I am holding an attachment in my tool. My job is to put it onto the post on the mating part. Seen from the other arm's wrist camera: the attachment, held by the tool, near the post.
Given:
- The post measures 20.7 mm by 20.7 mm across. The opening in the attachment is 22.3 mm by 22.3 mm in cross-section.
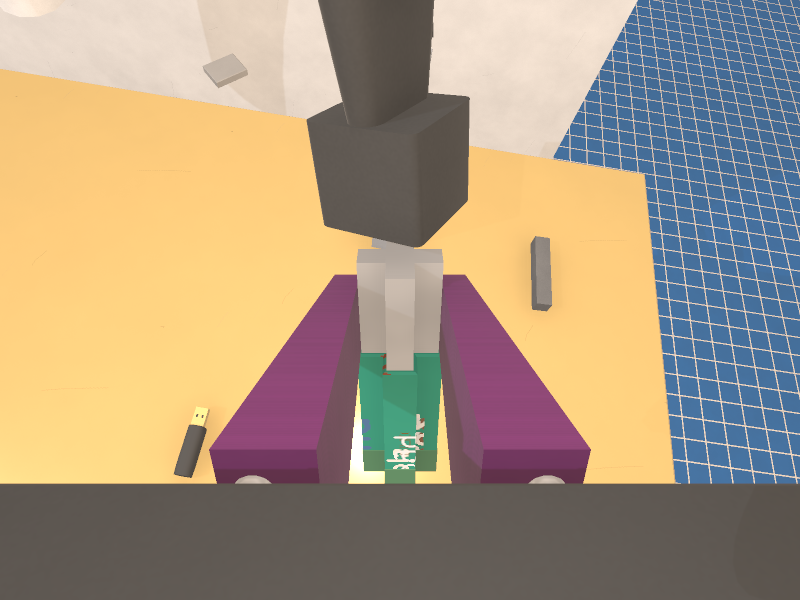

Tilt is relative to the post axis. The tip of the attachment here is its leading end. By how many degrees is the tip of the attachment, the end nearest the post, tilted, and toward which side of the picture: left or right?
4° to the right
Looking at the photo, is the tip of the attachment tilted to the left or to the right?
To the right.
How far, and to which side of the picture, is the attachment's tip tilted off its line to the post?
4° to the right
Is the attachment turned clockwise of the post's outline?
Yes.
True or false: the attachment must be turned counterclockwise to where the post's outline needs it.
True
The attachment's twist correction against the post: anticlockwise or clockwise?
The twist correction is anticlockwise.
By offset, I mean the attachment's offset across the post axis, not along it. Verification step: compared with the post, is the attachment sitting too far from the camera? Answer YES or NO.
YES
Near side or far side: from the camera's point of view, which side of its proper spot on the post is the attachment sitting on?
Far side
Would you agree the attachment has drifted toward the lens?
No
